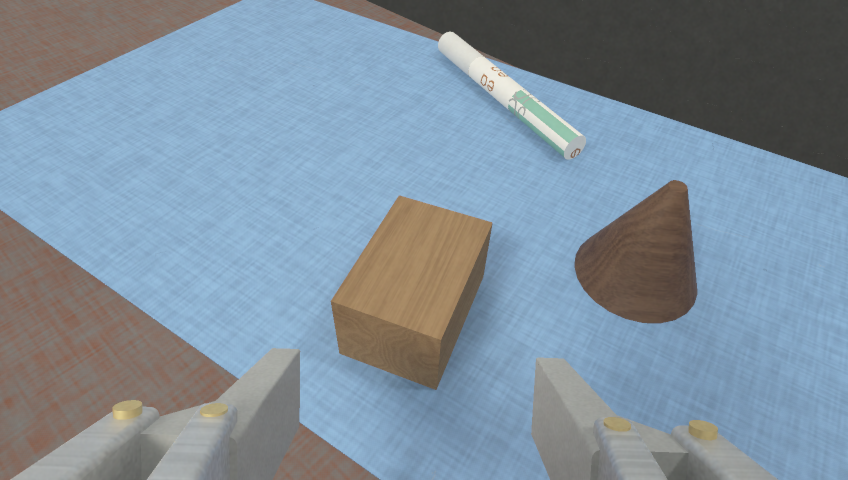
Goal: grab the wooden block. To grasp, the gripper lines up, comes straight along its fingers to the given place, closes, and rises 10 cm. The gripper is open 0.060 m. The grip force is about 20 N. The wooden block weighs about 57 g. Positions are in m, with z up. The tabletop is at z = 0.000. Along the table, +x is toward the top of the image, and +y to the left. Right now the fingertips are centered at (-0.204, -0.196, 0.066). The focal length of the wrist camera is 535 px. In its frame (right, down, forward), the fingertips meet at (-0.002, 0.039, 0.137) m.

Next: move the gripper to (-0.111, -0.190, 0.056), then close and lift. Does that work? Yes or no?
No
